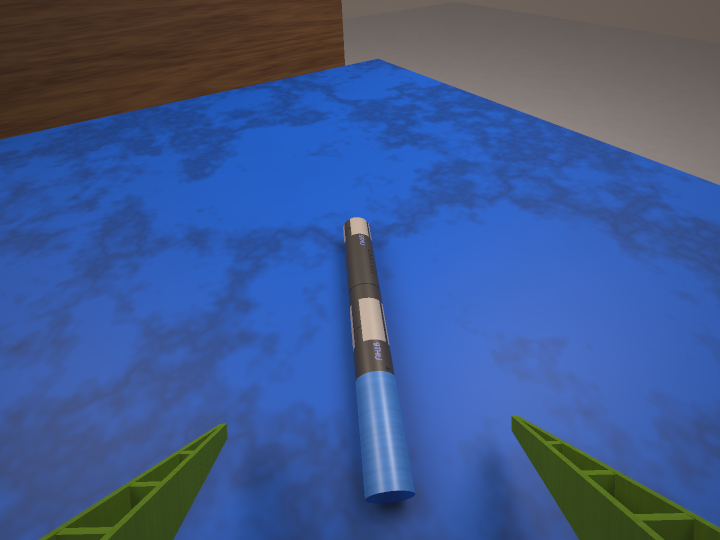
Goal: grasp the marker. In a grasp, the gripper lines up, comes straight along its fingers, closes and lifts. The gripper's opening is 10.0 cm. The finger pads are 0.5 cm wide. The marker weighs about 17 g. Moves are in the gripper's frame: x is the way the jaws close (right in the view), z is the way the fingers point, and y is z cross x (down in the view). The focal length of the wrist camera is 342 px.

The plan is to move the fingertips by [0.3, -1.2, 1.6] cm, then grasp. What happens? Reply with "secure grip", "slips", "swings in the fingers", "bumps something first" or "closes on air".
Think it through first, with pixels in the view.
Open fingertips: [249, 380] and [502, 373]
Their height above the table: 1.2 cm
Way in: clear.
The fingers overlap it by 1.0 cm from their tips.
Width at the pads: 1.5 cm
Once gripped, the pads press on it about 15° from head-on.
Weight: about 17 g
Center of mass: [368, 321]
The pads can hold that.
Answer: secure grip
